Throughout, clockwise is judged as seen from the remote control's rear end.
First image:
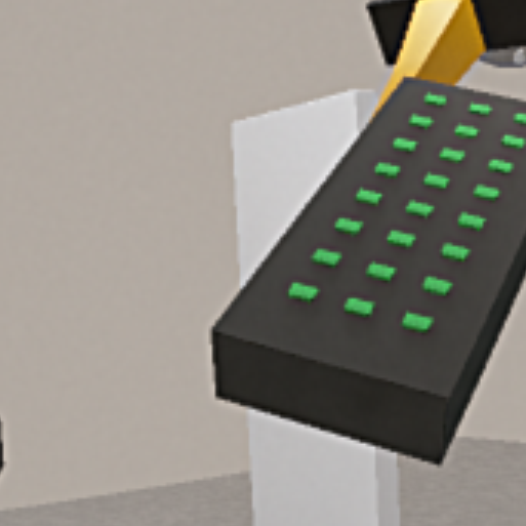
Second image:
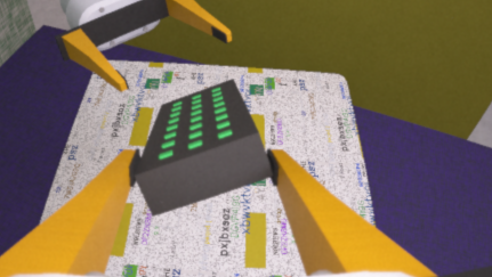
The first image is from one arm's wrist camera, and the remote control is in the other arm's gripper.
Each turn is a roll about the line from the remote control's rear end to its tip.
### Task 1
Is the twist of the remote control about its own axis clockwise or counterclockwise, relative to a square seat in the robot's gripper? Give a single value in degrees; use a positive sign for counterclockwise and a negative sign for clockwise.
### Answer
20.4
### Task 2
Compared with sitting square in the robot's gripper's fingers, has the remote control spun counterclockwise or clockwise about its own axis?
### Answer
Counterclockwise
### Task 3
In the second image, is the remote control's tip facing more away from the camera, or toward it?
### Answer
Away
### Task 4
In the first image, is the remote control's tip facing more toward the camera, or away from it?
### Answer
Toward
